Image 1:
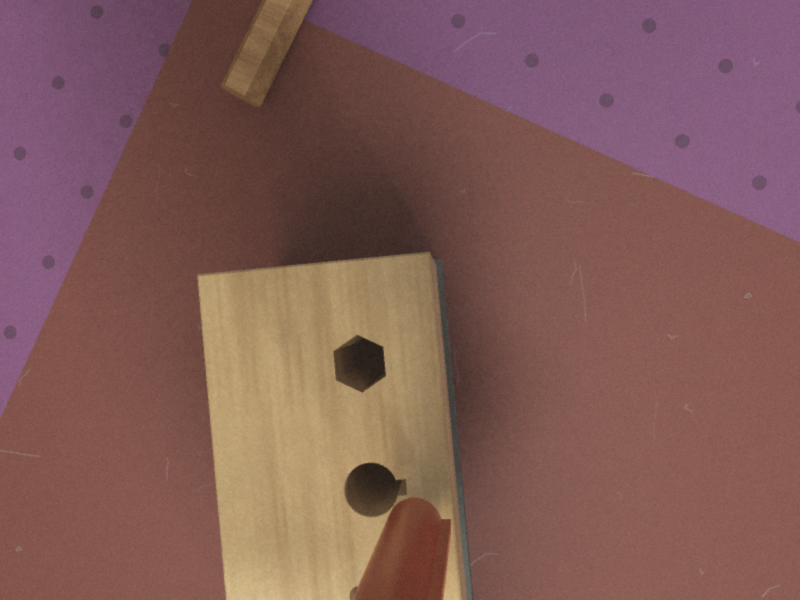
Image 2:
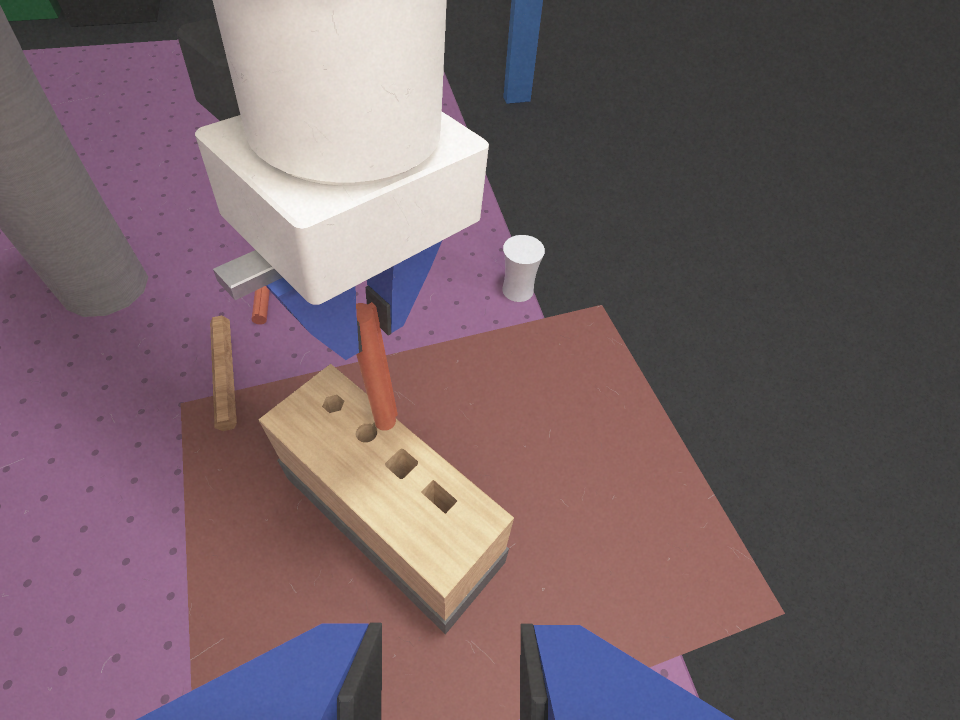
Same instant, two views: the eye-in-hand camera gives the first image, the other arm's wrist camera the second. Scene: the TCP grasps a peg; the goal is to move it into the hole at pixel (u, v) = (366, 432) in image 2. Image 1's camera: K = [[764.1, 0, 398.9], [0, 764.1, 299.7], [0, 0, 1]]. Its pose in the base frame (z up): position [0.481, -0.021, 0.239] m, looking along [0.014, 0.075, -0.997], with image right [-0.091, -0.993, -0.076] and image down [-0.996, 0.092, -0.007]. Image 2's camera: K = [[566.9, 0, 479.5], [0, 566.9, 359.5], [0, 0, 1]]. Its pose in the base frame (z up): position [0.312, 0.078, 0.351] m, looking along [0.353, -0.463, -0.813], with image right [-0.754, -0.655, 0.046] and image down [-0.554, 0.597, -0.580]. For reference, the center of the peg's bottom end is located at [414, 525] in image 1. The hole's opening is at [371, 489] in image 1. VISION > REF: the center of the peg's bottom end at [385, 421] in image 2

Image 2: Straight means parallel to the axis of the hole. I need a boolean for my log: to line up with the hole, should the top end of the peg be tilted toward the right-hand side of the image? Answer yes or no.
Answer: yes

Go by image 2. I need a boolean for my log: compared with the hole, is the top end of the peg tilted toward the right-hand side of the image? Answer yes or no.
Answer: no

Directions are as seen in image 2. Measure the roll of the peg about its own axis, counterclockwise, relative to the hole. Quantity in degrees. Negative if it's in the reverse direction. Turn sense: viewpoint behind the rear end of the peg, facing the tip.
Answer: -6

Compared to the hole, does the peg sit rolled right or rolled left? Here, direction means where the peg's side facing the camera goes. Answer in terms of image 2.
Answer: left
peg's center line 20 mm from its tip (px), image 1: [405, 555]
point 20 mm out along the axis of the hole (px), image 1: [358, 515]
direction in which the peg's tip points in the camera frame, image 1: [0.10, 0.02, 0.99]
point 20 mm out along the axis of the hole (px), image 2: [361, 414]
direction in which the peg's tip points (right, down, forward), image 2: [-0.02, 0.58, 0.82]
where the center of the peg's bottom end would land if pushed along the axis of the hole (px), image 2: [386, 428]
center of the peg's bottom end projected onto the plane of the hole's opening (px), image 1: [416, 514]
